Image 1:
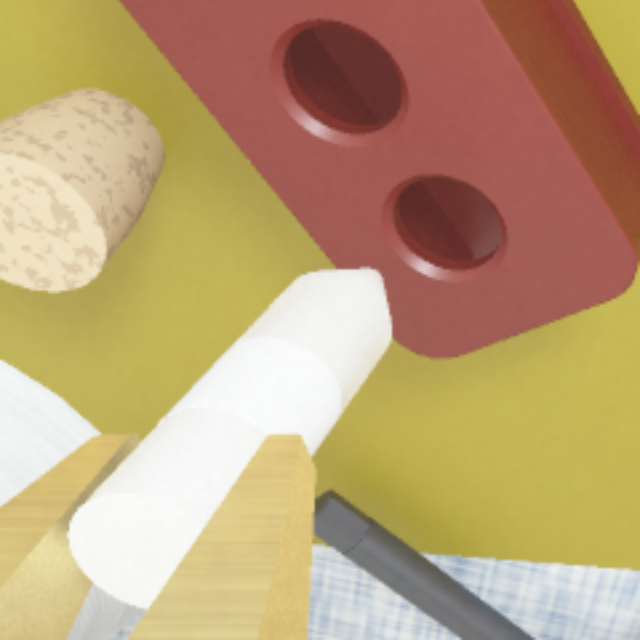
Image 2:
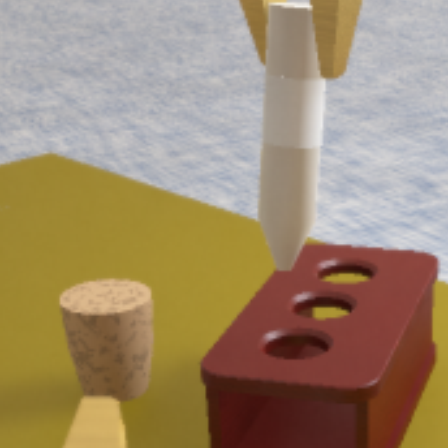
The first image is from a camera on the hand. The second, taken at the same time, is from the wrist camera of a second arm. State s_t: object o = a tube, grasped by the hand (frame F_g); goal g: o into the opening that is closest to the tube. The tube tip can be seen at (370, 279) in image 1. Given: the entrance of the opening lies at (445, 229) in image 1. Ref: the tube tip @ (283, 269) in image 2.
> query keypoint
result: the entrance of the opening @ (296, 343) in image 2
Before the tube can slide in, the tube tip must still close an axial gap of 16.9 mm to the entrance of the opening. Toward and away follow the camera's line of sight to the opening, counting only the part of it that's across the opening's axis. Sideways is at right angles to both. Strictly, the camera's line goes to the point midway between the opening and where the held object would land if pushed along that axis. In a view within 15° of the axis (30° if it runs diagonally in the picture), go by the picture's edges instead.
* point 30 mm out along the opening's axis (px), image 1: (381, 352)
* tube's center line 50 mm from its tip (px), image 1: (194, 495)
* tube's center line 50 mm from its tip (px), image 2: (297, 49)
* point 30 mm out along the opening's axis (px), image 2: (291, 222)
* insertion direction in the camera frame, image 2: [-0.01, 0.89, 0.46]
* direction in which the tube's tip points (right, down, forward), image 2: [-0.09, 0.93, 0.35]
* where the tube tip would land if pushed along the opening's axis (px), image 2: (286, 334)
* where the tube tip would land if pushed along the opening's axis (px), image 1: (407, 215)

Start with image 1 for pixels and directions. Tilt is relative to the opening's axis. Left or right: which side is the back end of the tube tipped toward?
Left

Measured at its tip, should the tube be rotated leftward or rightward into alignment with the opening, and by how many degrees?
Leftward, 4°

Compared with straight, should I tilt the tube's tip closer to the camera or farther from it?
Closer to the camera.

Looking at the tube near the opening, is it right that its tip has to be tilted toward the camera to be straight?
Yes

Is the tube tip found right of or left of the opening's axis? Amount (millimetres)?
left, 5 mm

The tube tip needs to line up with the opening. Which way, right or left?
right

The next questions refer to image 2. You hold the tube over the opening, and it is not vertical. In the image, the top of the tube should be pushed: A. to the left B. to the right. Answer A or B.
A

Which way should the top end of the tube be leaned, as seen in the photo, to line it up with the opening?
Left
